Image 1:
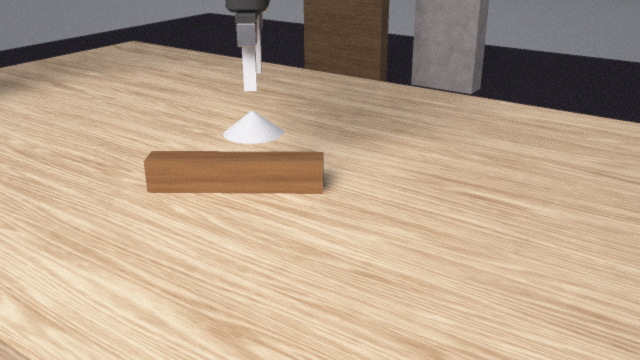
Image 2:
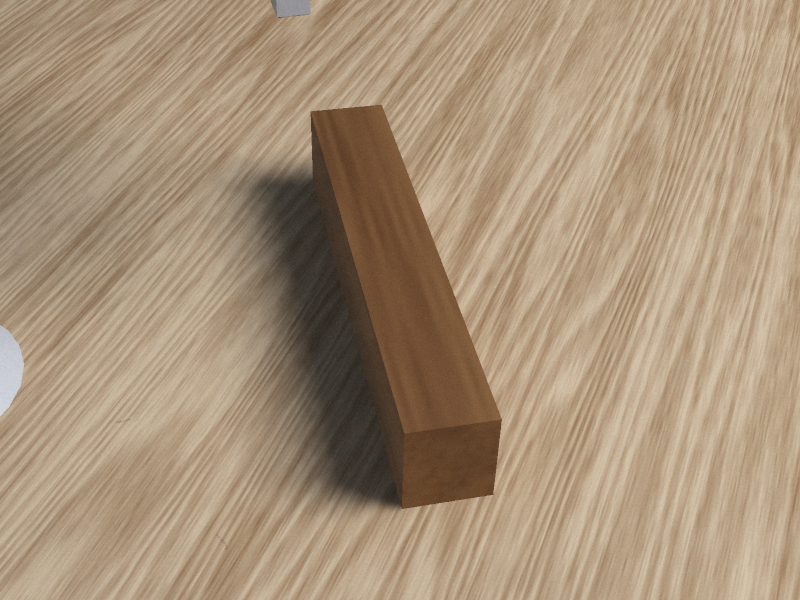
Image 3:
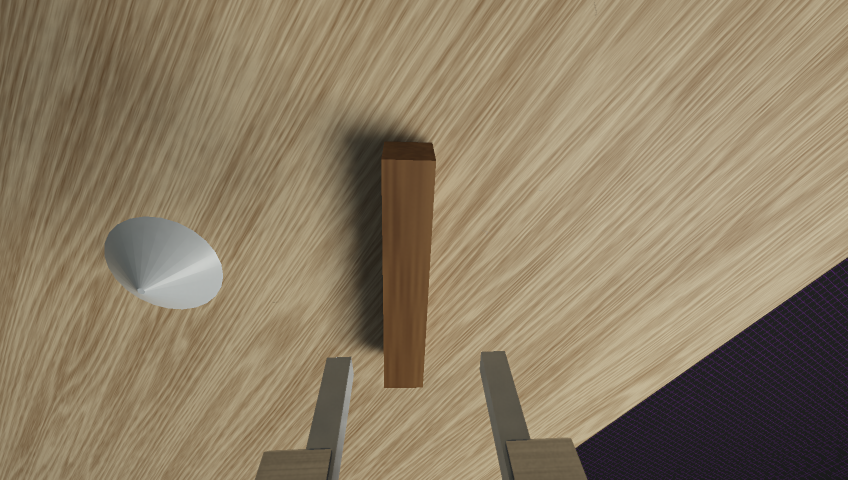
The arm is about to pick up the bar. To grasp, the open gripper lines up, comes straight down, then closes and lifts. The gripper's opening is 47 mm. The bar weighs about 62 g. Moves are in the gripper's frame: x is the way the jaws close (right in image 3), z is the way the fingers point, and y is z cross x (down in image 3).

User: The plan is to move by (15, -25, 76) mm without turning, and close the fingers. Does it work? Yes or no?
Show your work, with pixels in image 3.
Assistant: Open fingertips: (396, 211) and (488, 209)
Their height above the table: 19 mm
Way in: a finger hits the bar at (395, 227).
Answer: No
